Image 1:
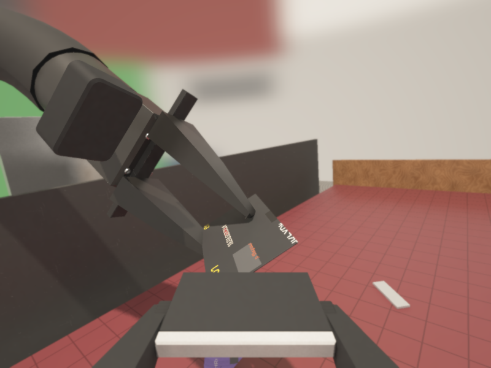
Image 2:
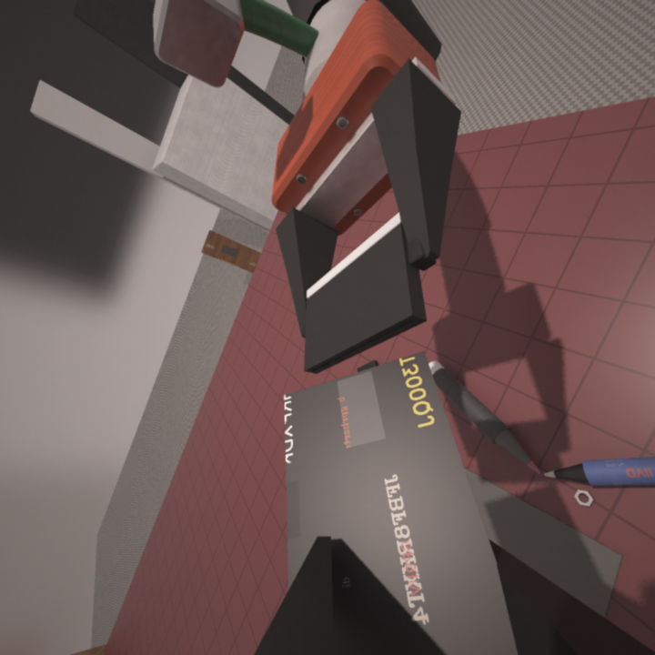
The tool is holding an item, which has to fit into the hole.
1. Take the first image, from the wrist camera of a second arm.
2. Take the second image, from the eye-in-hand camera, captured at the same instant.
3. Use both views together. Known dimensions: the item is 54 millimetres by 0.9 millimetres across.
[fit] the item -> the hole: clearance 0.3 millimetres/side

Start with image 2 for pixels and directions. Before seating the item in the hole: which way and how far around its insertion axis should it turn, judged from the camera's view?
counterclockwise 31°
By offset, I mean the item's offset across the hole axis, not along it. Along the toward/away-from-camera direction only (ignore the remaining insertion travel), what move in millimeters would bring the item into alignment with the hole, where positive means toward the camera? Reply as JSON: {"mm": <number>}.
{"mm": 4.3}
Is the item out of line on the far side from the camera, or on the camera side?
On the far side from the camera, 4.3 mm.
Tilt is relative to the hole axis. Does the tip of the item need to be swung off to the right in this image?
Yes.
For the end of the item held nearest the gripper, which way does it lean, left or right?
right
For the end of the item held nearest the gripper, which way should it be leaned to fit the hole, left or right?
left
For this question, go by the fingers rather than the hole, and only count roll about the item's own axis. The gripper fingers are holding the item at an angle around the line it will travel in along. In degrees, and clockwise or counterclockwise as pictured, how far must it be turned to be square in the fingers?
25 degrees, clockwise
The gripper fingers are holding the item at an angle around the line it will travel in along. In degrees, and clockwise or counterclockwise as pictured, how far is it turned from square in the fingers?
25 degrees, counterclockwise
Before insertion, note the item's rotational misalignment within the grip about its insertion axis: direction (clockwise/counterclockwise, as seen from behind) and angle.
Counterclockwise, 25°
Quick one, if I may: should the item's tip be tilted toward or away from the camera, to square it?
Toward
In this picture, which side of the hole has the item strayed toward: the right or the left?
It has strayed toward the left.
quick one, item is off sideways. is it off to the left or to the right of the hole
to the left
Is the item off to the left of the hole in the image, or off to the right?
It's off to the left.
